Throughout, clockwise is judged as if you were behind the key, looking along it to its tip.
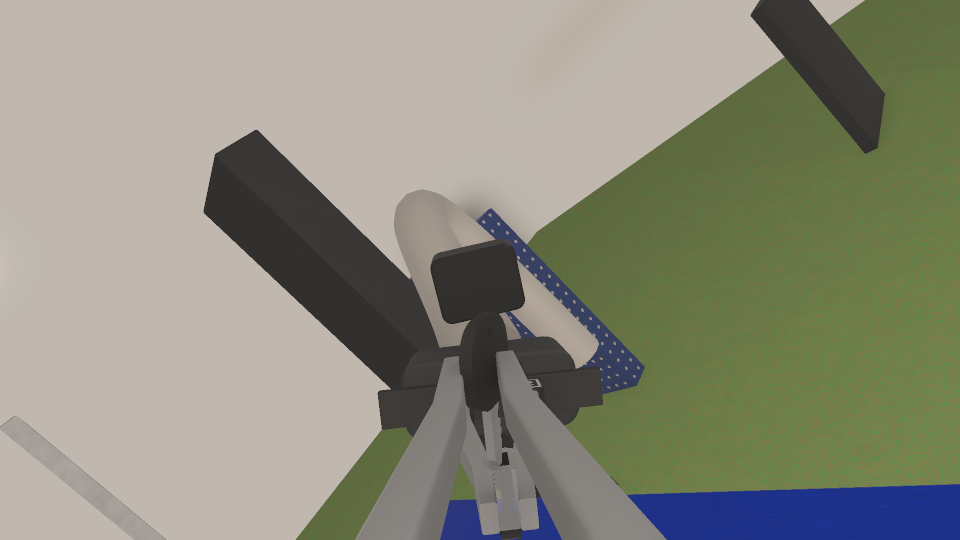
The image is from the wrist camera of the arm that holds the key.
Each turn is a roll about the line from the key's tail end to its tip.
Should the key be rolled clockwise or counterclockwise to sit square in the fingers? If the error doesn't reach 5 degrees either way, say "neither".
counterclockwise
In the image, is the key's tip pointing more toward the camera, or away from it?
away
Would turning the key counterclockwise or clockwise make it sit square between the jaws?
counterclockwise
